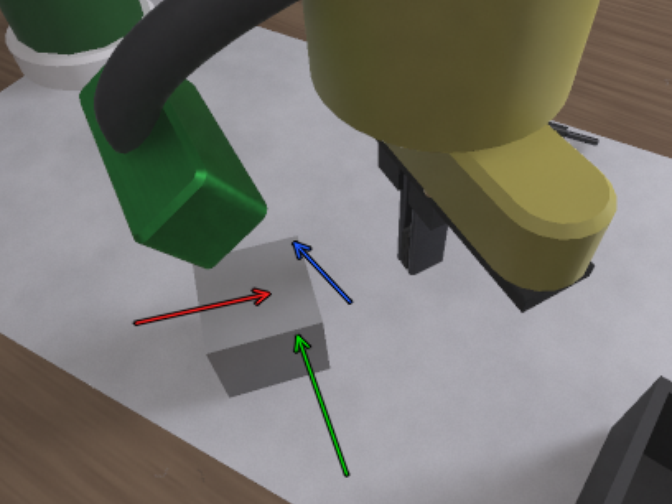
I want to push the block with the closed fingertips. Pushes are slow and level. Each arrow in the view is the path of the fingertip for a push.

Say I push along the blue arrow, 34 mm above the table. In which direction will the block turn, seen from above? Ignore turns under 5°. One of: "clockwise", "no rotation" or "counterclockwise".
counterclockwise
